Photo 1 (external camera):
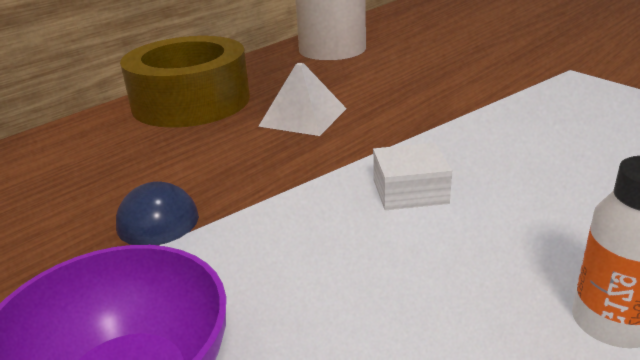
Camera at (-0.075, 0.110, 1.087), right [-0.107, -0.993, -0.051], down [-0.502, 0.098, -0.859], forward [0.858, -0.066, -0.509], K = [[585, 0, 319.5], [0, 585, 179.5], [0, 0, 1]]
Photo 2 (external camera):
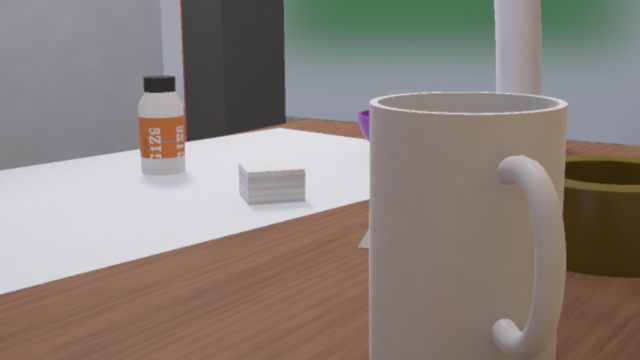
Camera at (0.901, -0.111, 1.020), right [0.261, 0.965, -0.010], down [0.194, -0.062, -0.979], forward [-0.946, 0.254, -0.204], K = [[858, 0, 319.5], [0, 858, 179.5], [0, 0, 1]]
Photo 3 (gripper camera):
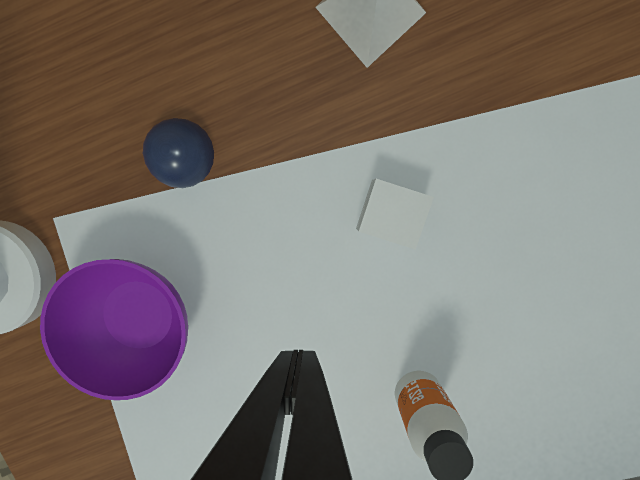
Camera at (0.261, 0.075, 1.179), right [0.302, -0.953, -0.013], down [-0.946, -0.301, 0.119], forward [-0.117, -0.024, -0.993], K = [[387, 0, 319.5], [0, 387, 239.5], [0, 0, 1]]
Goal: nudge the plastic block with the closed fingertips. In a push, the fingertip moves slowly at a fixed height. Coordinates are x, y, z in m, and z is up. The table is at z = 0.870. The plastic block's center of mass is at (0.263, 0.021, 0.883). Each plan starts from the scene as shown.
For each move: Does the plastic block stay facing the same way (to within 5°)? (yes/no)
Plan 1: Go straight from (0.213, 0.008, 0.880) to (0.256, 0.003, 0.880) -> no
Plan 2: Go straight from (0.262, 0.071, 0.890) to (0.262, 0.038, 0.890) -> yes
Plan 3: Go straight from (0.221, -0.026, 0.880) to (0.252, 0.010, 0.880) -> yes
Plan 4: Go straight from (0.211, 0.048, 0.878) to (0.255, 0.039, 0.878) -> no
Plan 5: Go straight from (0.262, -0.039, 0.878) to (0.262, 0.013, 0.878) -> yes
